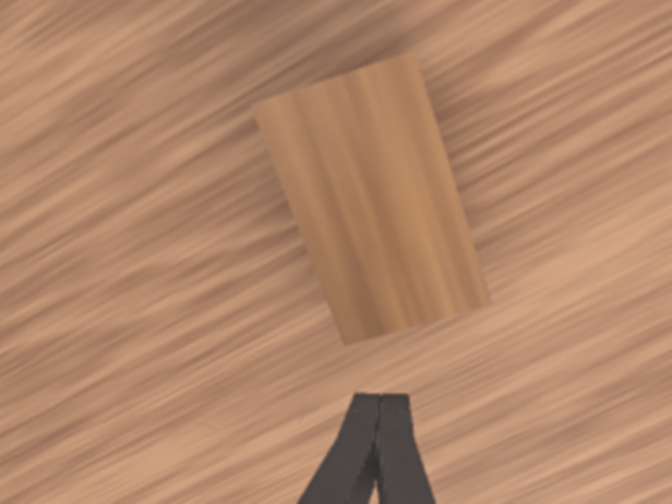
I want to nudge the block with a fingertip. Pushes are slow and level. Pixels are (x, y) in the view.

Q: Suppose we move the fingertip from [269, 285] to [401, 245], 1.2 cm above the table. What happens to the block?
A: It slides, and turns counterclockwise by about 40° (seen from above).
